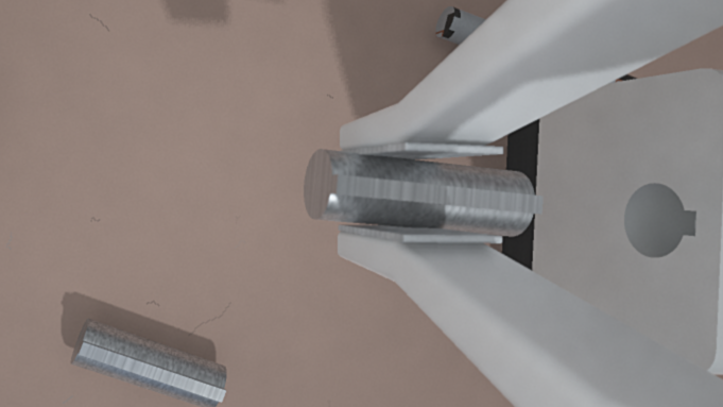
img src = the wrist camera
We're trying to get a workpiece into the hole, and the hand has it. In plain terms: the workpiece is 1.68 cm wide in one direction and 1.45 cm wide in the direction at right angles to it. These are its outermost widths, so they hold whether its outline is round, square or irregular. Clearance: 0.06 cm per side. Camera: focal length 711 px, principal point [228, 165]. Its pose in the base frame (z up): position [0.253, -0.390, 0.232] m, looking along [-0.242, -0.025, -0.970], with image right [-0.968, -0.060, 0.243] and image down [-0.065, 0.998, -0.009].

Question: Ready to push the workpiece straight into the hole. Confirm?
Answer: No. Move the workpiece 1.8 mm toward the bottom of the picture and 14.6 mm toward the viewer. Then guide it straight in.
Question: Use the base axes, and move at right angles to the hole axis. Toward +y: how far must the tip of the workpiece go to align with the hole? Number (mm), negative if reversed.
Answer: 1.7
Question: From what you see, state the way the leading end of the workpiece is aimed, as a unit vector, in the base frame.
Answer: [-1.00, 0.03, -0.03]
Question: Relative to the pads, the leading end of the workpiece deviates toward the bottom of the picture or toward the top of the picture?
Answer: Down
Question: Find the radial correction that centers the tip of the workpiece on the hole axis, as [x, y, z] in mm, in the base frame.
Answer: [0.0, 1.7, 14.6]
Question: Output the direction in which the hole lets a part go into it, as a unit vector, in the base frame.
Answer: [-1.00, 0.00, 0.00]
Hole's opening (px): [653, 220]
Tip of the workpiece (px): [512, 203]
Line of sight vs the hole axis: 45.0°
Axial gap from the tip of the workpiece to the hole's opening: 23.4 mm
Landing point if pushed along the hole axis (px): [601, 208]
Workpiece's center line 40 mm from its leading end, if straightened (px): [345, 193]
